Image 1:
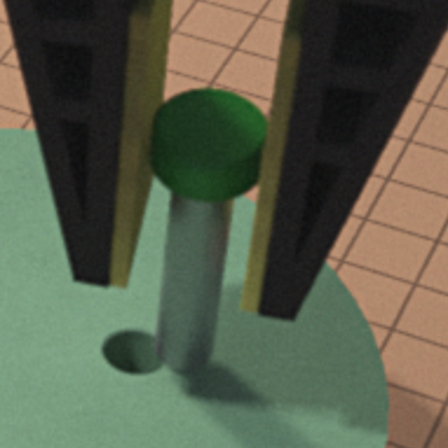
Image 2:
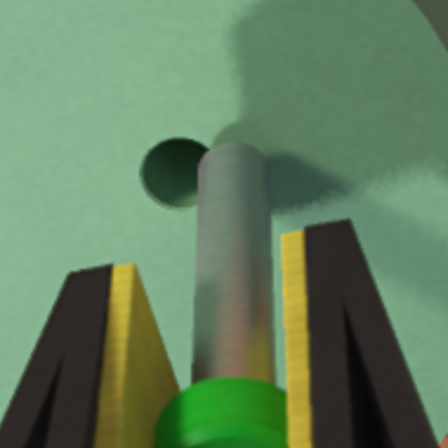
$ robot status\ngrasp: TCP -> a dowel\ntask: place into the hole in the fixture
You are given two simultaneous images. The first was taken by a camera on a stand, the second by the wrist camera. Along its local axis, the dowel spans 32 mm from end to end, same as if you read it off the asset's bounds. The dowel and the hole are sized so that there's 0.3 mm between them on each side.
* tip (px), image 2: [234, 171]
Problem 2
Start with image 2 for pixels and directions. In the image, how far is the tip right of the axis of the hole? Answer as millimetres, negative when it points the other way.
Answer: 4
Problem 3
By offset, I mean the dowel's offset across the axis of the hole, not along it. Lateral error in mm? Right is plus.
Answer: 4 mm
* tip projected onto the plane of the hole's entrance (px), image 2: [235, 162]
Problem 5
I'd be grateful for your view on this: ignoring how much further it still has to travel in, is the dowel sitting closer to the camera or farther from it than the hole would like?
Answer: closer
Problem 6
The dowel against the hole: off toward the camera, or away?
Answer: toward the camera
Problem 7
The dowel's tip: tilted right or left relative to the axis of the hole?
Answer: left
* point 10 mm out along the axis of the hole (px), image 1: [144, 275]
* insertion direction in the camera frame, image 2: [0.05, -0.30, 0.95]
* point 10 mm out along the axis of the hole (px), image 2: [170, 238]
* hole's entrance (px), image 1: [136, 351]
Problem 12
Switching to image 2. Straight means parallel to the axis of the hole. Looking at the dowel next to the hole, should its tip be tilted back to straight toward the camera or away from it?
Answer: Its tip should be tilted back away from the camera.
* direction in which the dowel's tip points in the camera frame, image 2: [0.00, -0.45, 0.89]
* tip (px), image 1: [183, 347]
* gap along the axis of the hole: 2 mm
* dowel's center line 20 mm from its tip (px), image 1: [200, 214]
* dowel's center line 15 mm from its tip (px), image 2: [233, 301]
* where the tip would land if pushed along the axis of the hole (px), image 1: [182, 358]
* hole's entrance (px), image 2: [181, 174]
